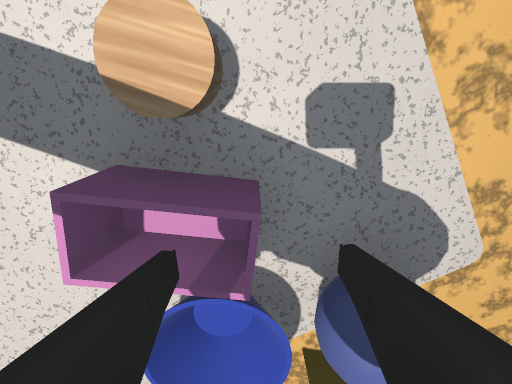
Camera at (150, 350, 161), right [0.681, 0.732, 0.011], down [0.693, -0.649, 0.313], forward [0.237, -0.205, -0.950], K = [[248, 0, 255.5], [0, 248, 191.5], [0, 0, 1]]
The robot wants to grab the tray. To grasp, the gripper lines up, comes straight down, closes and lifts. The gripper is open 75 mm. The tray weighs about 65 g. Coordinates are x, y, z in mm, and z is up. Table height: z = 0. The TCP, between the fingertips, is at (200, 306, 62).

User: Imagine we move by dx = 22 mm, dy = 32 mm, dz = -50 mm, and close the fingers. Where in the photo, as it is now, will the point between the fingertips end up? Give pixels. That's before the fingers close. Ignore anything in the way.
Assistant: (315, 209)

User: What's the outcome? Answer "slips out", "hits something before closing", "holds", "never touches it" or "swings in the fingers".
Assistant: hits something before closing

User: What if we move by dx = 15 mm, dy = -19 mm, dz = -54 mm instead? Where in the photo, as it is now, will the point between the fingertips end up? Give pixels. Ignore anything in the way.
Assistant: (251, 245)
